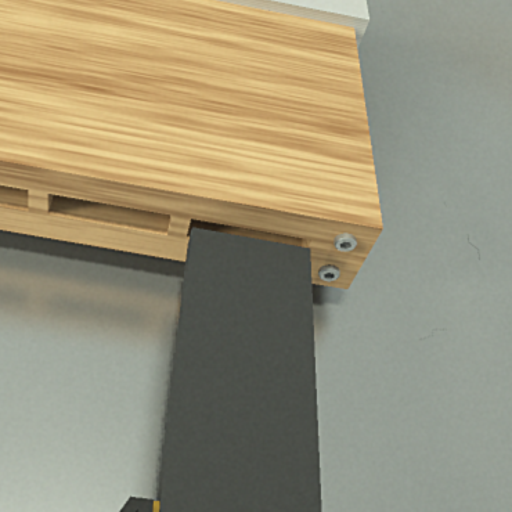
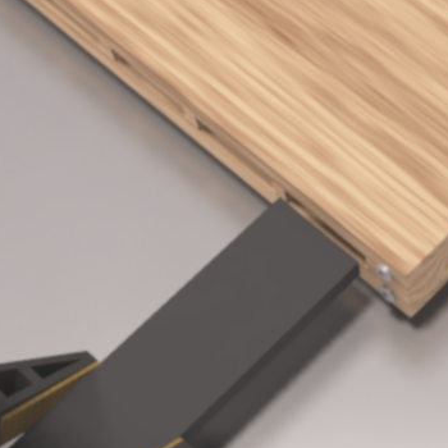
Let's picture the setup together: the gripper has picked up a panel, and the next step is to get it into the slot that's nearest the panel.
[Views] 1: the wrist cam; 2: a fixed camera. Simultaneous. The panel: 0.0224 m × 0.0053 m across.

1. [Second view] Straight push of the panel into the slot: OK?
Yes. It's lined up and straight, so push it straight in.
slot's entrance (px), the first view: (248, 239)
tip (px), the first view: (248, 245)
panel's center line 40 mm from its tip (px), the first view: (240, 457)
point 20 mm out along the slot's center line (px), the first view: (244, 330)
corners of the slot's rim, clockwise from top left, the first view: (191, 218), (311, 239), (302, 259), (185, 238)
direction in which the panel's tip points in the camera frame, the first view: [0.09, -0.71, 0.70]
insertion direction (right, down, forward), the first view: [0.08, -0.71, 0.70]
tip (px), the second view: (320, 234)
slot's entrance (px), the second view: (325, 229)
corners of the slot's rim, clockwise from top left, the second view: (283, 189), (365, 256), (367, 269), (287, 203)
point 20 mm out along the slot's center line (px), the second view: (255, 296)
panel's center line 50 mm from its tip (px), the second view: (136, 409)
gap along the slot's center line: 0.16 cm
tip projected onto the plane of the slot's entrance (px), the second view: (325, 229)
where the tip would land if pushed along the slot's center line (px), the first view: (248, 239)
